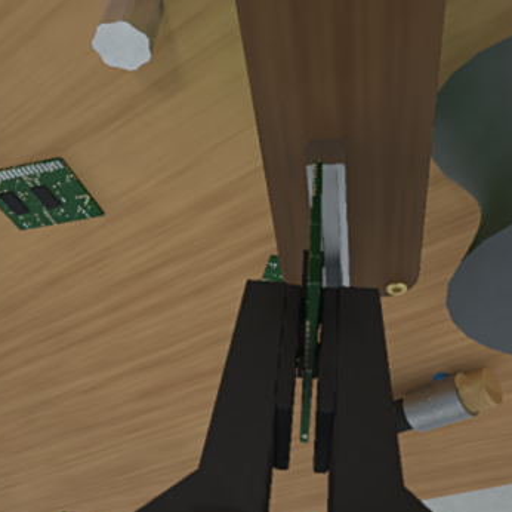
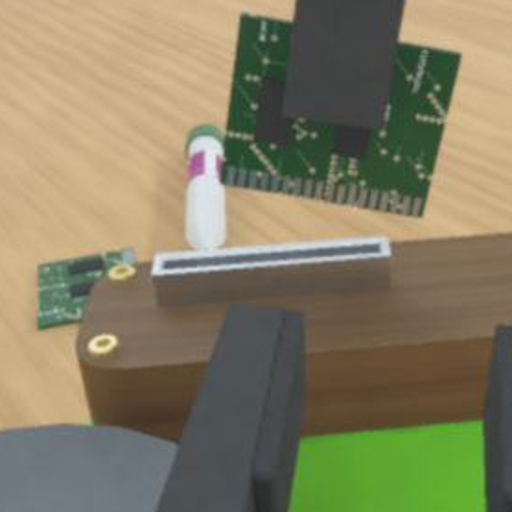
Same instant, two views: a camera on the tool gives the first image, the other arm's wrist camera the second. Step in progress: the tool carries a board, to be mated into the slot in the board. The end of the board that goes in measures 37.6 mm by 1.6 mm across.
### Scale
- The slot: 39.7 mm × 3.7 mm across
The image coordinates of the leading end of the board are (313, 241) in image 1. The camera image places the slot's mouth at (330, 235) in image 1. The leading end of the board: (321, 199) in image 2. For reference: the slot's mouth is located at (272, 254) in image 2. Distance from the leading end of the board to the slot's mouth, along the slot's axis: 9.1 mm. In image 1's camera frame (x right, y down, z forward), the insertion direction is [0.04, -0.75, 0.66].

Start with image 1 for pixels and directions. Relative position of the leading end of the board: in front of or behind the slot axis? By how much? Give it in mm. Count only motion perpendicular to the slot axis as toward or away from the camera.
9.5 mm in front
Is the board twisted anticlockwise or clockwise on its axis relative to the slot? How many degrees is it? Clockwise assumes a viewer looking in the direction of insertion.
6° clockwise
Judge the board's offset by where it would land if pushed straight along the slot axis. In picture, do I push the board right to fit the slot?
Yes
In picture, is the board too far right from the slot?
No
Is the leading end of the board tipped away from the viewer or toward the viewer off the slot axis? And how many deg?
13° away
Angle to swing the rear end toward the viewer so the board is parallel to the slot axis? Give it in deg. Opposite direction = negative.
-13
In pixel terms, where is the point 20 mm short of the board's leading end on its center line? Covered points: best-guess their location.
(310, 316)
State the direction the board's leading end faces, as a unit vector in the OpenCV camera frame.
[0.05, -0.59, 0.81]
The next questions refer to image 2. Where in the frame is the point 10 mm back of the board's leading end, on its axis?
(330, 150)
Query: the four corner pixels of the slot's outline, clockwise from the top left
(164, 258), (378, 241), (380, 251), (162, 269)
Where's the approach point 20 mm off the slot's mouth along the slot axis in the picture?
(262, 155)
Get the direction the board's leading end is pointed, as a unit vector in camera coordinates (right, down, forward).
[-0.18, 0.87, 0.45]
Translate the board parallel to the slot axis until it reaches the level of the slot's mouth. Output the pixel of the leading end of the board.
(324, 242)
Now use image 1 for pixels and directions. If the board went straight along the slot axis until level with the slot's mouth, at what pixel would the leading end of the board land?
(314, 206)
